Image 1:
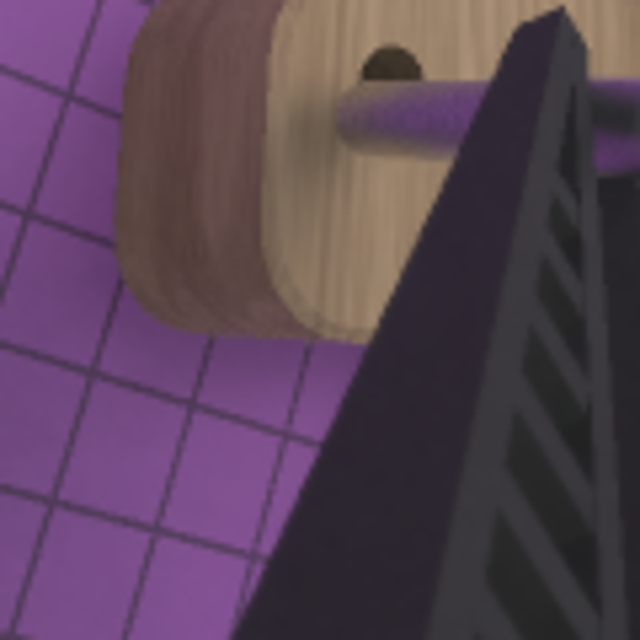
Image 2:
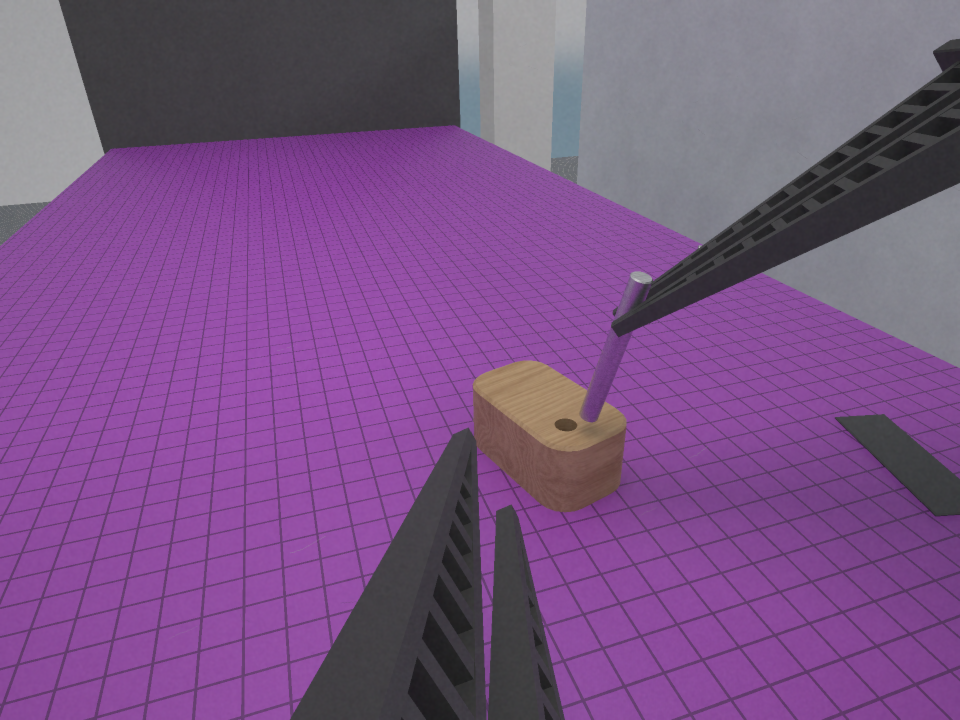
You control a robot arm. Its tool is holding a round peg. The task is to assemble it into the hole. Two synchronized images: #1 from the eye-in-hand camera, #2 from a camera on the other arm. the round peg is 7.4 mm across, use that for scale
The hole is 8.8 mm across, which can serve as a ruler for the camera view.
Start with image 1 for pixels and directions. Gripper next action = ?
Tilt the round peg's rear end 2° toward the top of the picture and 14° away from the viewer, pivoting on its tip. Shift the round peg 2.7 mm toward the top of the picture and 8.3 mm away from the viewer. Then guide it straight in.
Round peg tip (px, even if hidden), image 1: (368, 117)
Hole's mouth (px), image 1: (392, 87)
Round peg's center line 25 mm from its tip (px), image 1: (475, 122)
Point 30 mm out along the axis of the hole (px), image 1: (584, 68)
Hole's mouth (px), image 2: (565, 424)
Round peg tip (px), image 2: (588, 416)
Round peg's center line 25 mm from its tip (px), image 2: (608, 364)
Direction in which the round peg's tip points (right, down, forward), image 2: [-0.18, 0.78, 0.60]
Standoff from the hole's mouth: 6.7 mm
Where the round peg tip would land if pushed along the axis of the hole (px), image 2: (587, 431)
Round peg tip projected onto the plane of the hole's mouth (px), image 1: (329, 120)

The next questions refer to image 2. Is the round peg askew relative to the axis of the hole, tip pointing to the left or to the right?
Left

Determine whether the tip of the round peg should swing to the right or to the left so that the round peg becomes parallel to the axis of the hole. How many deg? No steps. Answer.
13° right
